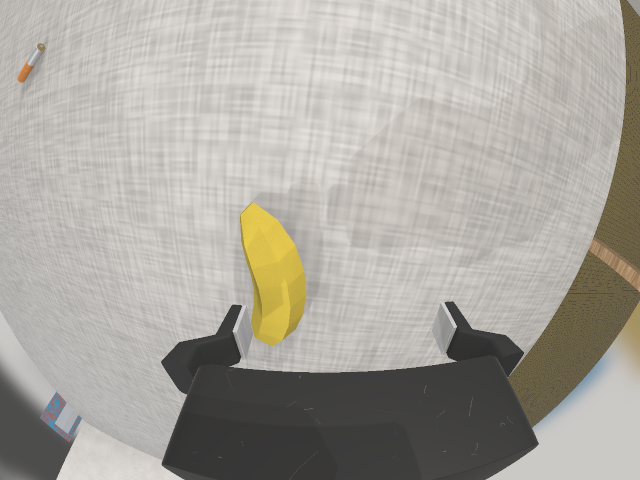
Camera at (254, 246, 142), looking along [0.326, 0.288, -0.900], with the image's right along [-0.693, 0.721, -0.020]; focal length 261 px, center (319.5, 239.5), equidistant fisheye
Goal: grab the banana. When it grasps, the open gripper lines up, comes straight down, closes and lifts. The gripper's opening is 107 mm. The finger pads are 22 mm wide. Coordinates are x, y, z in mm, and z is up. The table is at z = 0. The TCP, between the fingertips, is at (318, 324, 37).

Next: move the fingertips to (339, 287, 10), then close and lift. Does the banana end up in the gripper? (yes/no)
yes

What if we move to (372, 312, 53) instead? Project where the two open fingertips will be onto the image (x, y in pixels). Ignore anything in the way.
(186, 362) and (355, 374)
